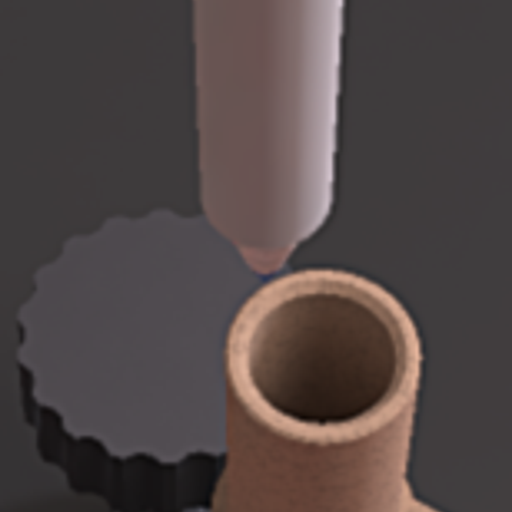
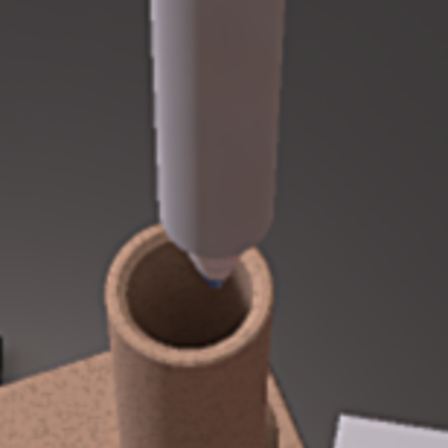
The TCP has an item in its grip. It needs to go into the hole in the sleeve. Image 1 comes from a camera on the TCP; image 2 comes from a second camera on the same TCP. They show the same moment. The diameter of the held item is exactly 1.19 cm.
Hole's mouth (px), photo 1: (322, 353)
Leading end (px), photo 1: (265, 277)
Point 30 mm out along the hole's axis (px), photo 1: (330, 201)
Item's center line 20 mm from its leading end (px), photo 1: (266, 169)
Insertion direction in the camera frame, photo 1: [0.01, 0.53, 0.85]
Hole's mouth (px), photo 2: (189, 289)
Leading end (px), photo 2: (215, 283)
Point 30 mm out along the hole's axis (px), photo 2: (187, 150)
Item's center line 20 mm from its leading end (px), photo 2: (216, 188)
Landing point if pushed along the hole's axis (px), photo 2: (215, 331)
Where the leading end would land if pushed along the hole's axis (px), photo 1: (264, 331)
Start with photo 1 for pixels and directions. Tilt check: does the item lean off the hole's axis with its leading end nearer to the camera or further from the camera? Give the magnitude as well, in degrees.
0.0°
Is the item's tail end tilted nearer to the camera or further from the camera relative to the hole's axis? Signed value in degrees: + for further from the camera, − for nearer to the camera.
0.0
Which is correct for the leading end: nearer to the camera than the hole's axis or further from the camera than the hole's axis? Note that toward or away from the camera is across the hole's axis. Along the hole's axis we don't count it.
Further
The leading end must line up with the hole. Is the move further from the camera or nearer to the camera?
Nearer
